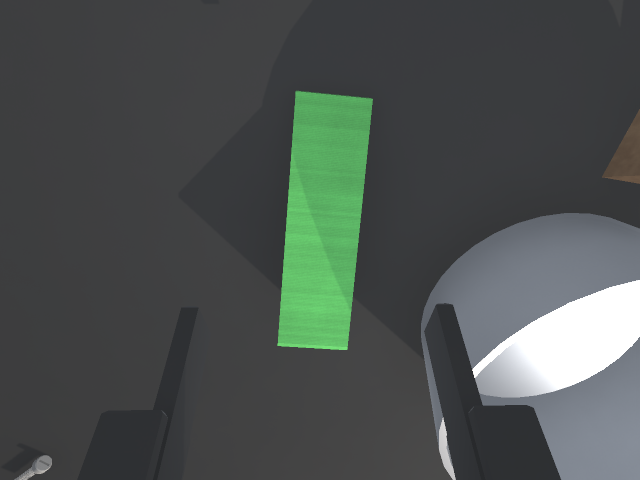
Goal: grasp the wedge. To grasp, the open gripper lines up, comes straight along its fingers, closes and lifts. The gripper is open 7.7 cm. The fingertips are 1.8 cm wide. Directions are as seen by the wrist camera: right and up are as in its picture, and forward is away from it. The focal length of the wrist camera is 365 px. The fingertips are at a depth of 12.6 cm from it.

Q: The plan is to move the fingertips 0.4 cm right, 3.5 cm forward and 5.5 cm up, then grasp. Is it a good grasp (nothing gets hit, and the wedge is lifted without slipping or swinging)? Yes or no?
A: Yes

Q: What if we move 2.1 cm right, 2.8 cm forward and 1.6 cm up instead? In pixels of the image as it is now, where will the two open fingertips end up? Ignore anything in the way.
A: (276, 266) and (458, 264)

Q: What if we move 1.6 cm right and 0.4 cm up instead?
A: (253, 305) and (476, 302)

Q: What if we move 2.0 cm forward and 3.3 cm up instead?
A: (221, 224) and (413, 222)

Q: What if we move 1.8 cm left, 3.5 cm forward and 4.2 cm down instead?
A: (189, 395) and (364, 393)
